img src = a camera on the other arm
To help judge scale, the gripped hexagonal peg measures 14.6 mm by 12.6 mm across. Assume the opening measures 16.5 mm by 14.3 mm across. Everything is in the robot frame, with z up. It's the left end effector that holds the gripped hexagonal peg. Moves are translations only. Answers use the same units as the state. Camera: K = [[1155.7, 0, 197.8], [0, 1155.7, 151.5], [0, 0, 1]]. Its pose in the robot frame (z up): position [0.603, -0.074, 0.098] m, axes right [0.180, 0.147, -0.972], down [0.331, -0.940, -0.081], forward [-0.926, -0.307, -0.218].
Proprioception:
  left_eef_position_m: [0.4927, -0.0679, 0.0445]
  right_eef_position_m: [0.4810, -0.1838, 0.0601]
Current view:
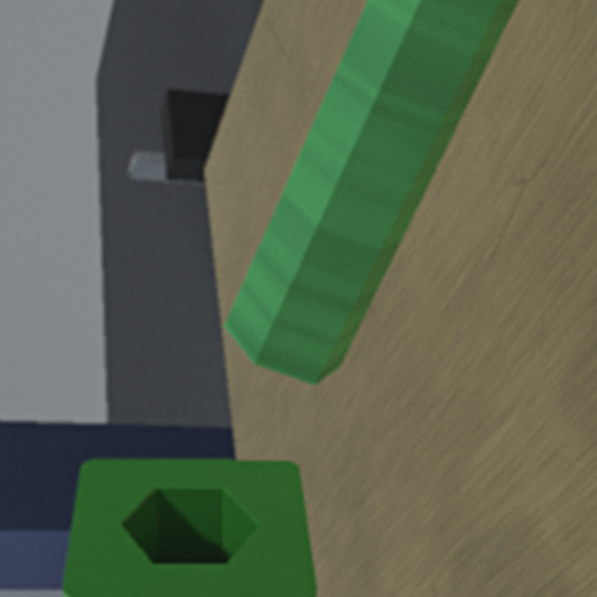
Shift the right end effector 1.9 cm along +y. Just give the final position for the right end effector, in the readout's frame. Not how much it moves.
[0.4810, -0.1648, 0.0601]
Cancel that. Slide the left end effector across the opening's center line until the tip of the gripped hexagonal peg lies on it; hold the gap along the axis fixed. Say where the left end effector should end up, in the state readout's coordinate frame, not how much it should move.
[0.4929, -0.0694, 0.0552]
